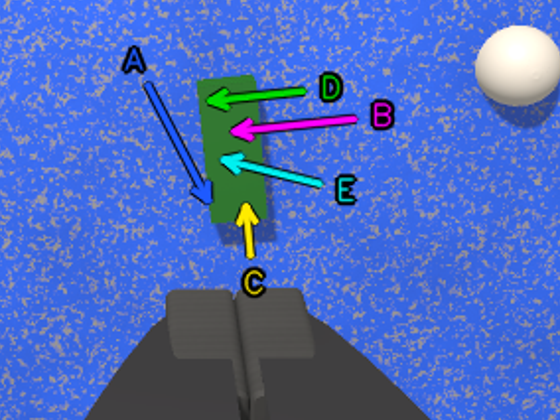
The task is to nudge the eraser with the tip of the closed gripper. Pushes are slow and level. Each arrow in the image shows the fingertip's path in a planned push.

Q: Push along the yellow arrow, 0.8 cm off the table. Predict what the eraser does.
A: It slides along with almost no turn.
